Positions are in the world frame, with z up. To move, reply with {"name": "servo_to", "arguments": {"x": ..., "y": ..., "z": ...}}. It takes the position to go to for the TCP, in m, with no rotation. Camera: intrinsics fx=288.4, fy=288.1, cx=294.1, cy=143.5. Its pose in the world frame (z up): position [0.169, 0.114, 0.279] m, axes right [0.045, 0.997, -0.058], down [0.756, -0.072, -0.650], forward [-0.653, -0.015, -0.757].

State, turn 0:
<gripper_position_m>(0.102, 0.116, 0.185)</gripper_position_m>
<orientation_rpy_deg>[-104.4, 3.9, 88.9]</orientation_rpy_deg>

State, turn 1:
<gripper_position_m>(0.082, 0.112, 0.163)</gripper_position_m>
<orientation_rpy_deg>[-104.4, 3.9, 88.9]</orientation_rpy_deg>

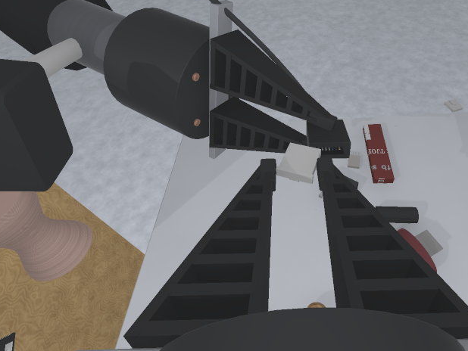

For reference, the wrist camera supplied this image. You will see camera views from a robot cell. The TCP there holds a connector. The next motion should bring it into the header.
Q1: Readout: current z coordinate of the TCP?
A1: 0.163

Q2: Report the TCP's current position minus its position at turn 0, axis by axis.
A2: (-0.020, -0.004, -0.022)

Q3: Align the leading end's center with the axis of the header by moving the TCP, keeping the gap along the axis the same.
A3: {"name": "servo_to", "arguments": {"x": 0.085, "y": 0.126, "z": 0.153}}

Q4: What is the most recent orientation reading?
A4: [-104.4, 3.9, 88.9]
